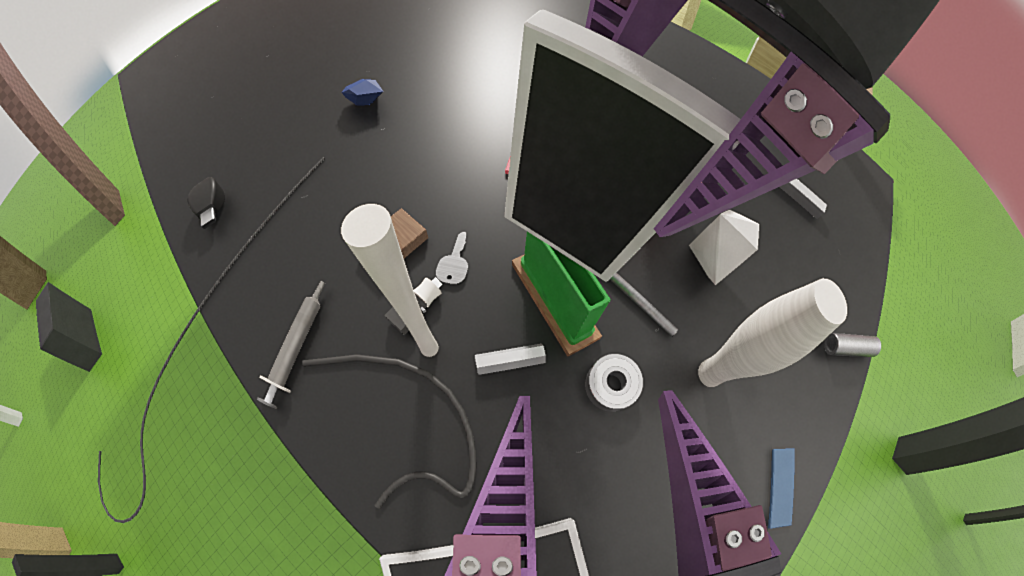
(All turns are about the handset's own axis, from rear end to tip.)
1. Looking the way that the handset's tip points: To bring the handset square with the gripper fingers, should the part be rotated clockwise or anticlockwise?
clockwise
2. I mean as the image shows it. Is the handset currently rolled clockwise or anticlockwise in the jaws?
anticlockwise
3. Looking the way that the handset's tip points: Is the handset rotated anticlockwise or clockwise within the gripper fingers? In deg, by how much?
28° anticlockwise
